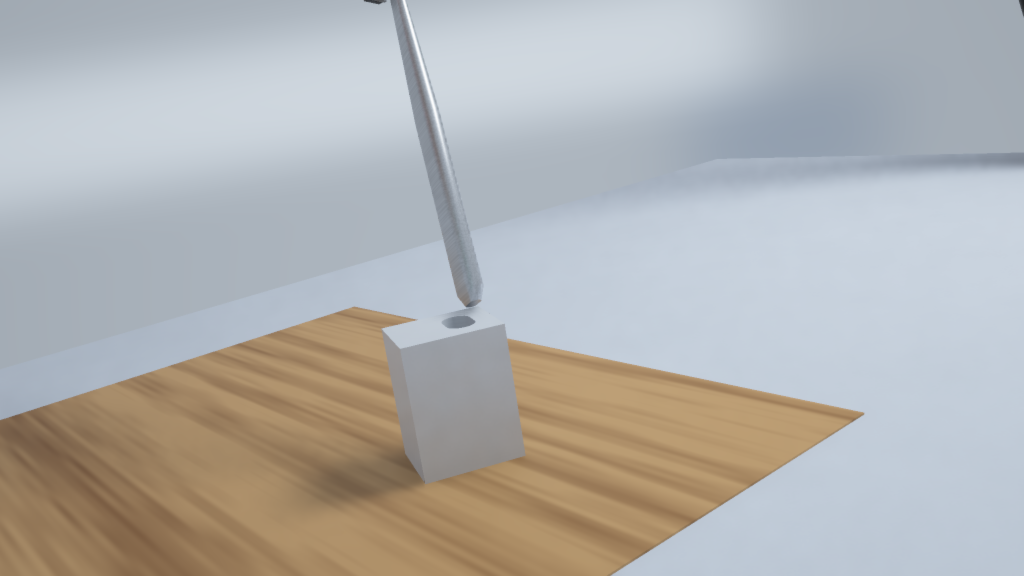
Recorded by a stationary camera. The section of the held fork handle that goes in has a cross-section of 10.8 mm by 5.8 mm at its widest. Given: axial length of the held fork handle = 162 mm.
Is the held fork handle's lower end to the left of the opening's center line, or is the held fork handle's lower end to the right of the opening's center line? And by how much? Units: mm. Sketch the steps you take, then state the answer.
Leading end at (473, 303), opening at (458, 322)
Gap along the axis ≈ 1.8 mm
Pushed straight in, it lands at (474, 309)
Its miss has a component of 18.1 px to the right
Scale that way ≈ 3.49 px/mm
Offset = 18.1 / 3.49 = 5.2 mm
Answer: Right, 5.2 mm
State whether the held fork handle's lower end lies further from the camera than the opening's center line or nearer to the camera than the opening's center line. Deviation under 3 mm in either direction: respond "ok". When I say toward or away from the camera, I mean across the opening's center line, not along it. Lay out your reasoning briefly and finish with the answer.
Leading end at (473, 303), opening at (458, 322)
Gap along the axis ≈ 1.8 mm
Pushed straight in, it lands at (474, 309)
Its miss has a component of 9.7 px further from the camera
Scale that way ≈ 0.89 px/mm
Offset = 9.7 / 0.89 = 10.9 mm
Answer: Further
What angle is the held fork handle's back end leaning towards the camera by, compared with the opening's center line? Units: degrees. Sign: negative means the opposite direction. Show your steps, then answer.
If it were straight, the held fork handle would be seen about 76° from end-on
It's seen about 106° from end-on
Its back end leans 106 - 76 = 30° further from the camera, so its leading end points nearer to the camera
Answer: -30
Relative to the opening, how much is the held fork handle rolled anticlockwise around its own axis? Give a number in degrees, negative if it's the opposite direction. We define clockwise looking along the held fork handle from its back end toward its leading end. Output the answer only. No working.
+15
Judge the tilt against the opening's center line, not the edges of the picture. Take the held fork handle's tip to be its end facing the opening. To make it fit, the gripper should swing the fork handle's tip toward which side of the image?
Left
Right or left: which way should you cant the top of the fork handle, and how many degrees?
Right, 4 degrees
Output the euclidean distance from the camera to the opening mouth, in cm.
26.6 cm
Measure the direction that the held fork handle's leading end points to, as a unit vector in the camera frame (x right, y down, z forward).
[0.24, 0.93, -0.28]
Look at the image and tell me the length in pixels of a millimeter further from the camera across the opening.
0.9
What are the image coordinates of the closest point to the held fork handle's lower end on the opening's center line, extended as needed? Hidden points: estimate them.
(457, 316)
